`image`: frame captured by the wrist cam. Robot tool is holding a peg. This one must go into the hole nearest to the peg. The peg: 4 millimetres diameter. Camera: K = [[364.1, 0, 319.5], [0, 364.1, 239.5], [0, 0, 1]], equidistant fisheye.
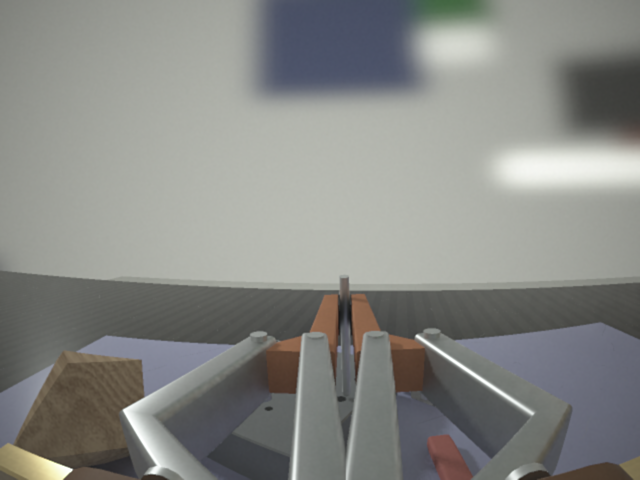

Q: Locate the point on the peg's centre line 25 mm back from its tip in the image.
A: (345, 351)
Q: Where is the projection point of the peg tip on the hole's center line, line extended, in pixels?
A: (340, 396)
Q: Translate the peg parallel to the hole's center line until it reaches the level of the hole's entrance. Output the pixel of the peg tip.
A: (346, 397)
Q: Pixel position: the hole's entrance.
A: (340, 398)
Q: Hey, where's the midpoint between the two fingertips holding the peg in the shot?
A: (344, 308)
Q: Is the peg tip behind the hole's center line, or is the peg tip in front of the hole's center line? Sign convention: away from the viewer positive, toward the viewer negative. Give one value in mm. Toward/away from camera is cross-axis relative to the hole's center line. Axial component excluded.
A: 1.4
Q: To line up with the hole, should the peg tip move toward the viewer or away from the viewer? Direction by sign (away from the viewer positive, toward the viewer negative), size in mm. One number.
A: -1.4
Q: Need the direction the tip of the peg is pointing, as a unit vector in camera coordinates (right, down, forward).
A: [0.05, 0.97, 0.23]
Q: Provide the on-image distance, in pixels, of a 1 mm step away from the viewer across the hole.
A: 1.0
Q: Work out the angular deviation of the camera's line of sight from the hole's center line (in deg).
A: 61 degrees
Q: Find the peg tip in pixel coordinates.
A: (346, 395)
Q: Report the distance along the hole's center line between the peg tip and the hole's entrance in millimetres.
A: 1.1 mm
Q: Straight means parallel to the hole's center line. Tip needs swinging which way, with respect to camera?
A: Toward the camera.
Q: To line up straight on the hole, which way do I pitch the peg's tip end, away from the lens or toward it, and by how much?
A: Toward the lens, 10°
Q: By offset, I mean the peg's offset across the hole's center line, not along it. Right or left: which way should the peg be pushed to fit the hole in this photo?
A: It should be pushed to the left.
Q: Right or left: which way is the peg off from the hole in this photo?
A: It's off to the right.
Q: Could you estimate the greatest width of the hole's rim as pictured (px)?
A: 12 px
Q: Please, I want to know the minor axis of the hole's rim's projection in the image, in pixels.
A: 6 px
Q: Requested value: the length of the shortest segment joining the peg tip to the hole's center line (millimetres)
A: 3.1 mm
